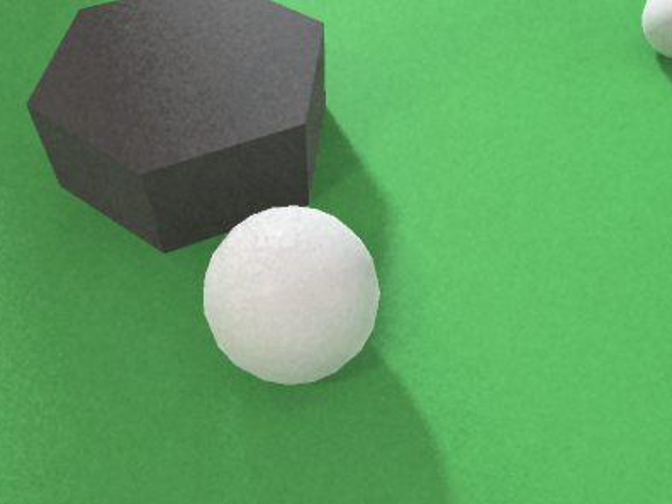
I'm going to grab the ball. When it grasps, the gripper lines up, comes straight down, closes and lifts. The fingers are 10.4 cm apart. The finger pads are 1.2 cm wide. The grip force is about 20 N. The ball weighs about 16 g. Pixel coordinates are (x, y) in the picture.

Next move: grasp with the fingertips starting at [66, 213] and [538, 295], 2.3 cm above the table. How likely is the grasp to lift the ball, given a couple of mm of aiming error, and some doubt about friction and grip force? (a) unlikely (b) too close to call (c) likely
b
